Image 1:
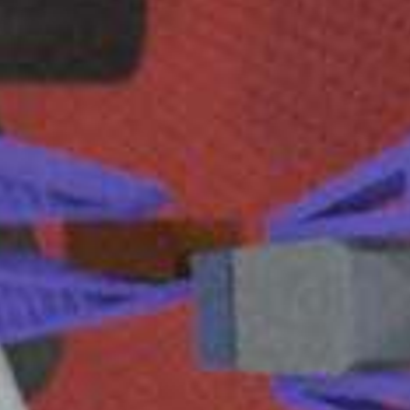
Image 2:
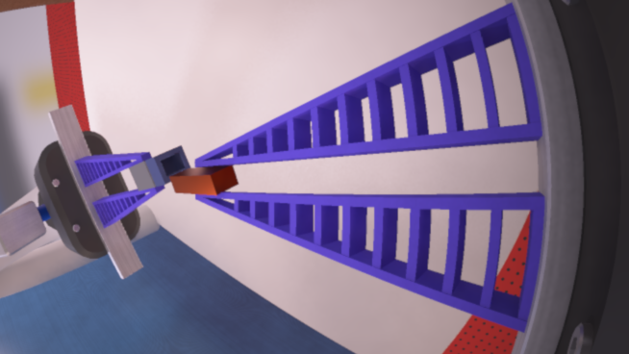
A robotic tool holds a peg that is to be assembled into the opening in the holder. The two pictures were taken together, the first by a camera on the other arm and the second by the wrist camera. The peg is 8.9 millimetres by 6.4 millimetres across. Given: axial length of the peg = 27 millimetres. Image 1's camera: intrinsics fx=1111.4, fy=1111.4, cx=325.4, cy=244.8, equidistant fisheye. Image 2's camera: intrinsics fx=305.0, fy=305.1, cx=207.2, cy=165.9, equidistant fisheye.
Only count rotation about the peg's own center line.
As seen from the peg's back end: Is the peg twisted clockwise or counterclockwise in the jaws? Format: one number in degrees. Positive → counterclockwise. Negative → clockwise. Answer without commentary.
20
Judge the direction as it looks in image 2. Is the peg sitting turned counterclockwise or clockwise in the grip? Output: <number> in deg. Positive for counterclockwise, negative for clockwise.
20
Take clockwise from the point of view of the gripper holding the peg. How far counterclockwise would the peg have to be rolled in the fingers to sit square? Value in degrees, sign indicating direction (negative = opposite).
-20
